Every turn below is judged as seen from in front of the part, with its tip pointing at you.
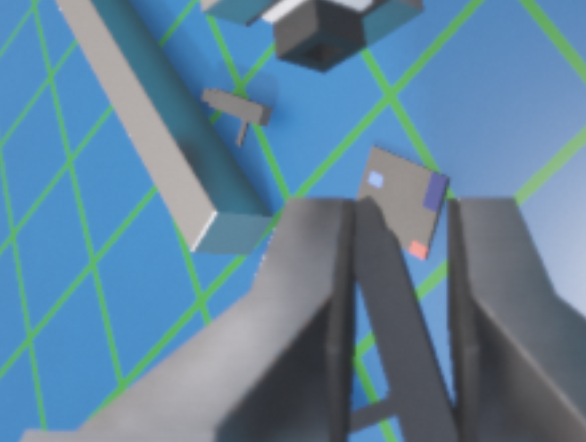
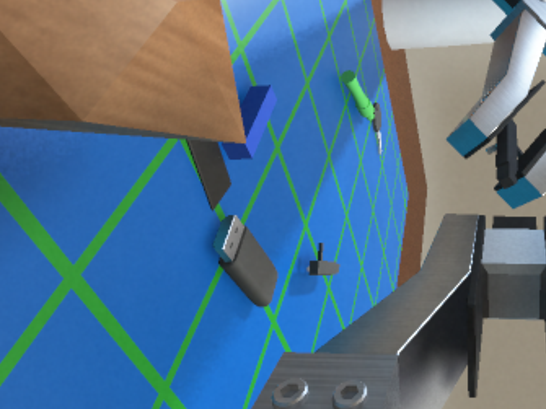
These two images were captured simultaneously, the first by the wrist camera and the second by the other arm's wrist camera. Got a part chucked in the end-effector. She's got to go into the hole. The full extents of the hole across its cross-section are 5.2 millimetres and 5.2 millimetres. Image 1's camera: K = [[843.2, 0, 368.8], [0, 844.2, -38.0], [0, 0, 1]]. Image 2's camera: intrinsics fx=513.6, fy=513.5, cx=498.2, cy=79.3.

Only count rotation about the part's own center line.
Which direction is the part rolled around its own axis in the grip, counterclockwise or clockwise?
clockwise
